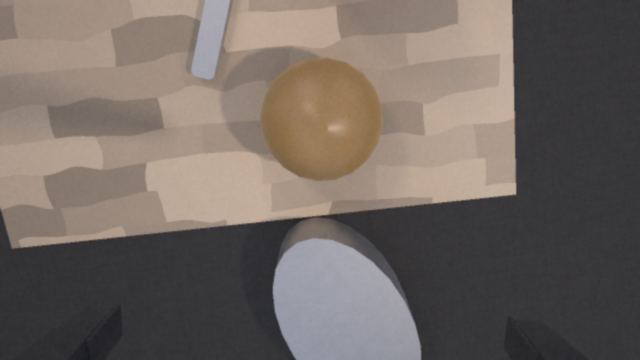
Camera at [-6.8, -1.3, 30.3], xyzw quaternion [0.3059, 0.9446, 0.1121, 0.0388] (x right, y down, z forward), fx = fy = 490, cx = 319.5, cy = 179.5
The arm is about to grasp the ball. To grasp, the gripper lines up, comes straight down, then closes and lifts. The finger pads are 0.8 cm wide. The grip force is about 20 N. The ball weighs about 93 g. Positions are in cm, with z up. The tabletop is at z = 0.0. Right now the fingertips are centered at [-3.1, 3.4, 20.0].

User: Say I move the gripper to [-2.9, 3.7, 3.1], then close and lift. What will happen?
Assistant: A finger catches its edge, and pushes it aside.

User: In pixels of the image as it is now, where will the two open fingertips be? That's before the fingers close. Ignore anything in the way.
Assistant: [240, 173] and [396, 178]

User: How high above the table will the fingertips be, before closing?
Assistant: 3.1 cm

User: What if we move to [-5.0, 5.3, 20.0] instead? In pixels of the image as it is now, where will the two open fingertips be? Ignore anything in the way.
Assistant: [237, 336] and [617, 348]

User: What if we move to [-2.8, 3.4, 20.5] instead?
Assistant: [102, 338] and [499, 350]

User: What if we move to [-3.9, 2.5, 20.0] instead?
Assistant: [121, 273] and [514, 286]

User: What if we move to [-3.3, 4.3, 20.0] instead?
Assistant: [154, 344] and [532, 356]
